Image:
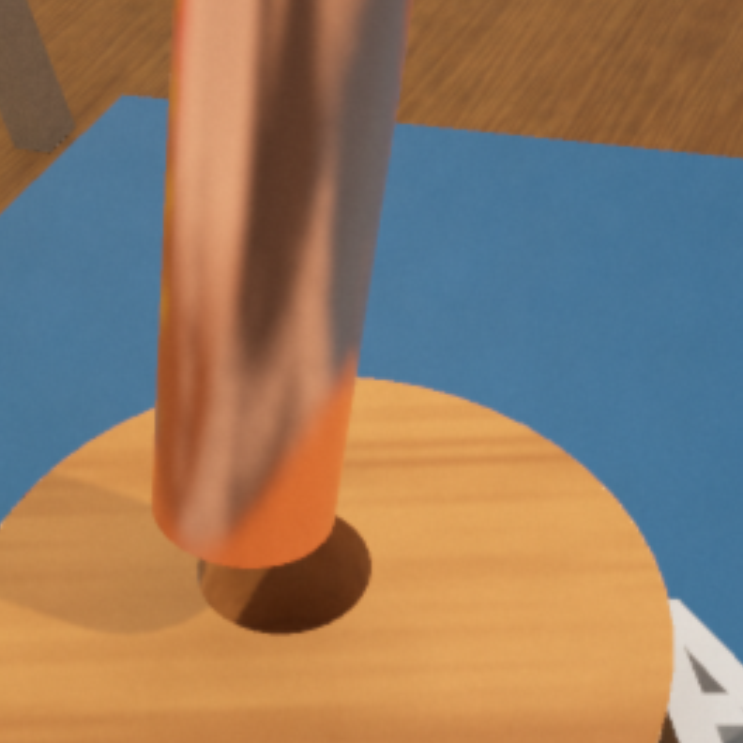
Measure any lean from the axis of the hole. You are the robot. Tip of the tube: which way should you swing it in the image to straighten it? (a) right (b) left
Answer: a
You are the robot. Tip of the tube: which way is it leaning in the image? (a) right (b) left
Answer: b
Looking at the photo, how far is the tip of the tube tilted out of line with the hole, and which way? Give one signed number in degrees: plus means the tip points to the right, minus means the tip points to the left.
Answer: -8°
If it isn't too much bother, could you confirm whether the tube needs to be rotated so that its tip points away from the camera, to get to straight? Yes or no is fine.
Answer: Yes
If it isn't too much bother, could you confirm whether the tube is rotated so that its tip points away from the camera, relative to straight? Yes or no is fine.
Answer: No
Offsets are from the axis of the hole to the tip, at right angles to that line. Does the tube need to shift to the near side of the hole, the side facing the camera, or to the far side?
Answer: far
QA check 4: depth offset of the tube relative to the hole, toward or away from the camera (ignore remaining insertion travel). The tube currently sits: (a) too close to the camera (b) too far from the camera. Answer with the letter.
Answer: a
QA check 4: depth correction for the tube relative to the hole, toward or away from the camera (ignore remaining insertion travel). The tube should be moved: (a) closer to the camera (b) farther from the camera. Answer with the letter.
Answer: b
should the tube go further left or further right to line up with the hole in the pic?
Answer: further right
